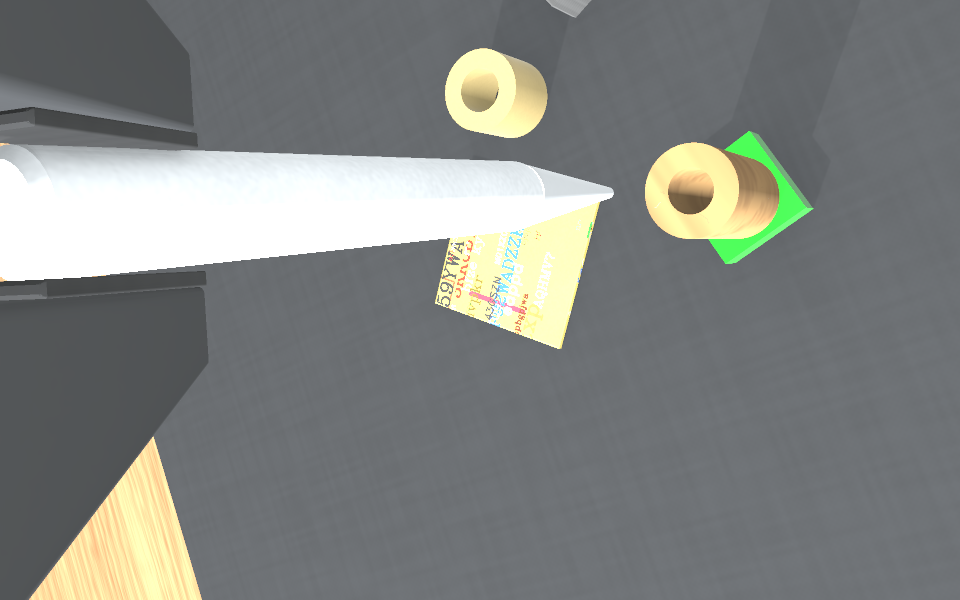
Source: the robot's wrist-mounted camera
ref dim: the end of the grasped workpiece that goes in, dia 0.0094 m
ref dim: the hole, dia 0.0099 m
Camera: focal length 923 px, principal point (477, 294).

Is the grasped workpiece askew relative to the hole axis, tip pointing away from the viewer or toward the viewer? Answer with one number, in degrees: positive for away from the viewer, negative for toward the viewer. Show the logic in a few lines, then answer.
Tip at (608, 192)
50 mm back along its center line: (463, 198)
If it were straight, that would be at (461, 175)
The difference has a component of 4.2 px toward the viewer
At about 6.65 px/mm, that's 4.2 / 6.65 = 0.6 mm
Its tail end leans asin(0.6 / 50) = 1° that way, so its tip points away from the viewer
=> 1
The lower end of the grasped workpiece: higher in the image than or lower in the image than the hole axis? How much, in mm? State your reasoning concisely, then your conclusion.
Tip at (608, 192), hole at (690, 190)
Gap along the axis ≈ 39.4 mm
Pushed straight in, it lands at (678, 200)
Its miss has a component of 11.3 px toward the bottom of the picture
Scale that way ≈ 4.77 px/mm
Offset = 11.3 / 4.77 = 2.4 mm
=> Lower, 2.4 mm
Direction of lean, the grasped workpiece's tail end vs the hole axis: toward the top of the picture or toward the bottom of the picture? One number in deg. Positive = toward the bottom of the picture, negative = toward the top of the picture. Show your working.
Tip at (608, 192)
50 mm back along its center line: (463, 198)
If it were straight, that would be at (461, 175)
The difference has a component of 21.8 px toward the bottom of the picture
At about 7.82 px/mm, that's 21.8 / 7.82 = 2.8 mm
Its tail end leans asin(2.8 / 50) = 3° that way, so its tip points toward the top of the picture
=> 3
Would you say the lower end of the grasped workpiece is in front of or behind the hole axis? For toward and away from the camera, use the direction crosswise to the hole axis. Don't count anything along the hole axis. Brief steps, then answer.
Tip at (608, 192), hole at (690, 190)
Gap along the axis ≈ 39.4 mm
Pushed straight in, it lands at (678, 200)
Its miss has a component of 10.1 px away from the viewer
Scale that way ≈ 4.6 px/mm
Offset = 10.1 / 4.6 = 2.2 mm
=> Behind
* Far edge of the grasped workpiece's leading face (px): (603, 192)
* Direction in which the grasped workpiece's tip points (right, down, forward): [0.50, -0.11, 0.86]
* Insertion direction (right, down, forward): [0.50, -0.05, 0.86]
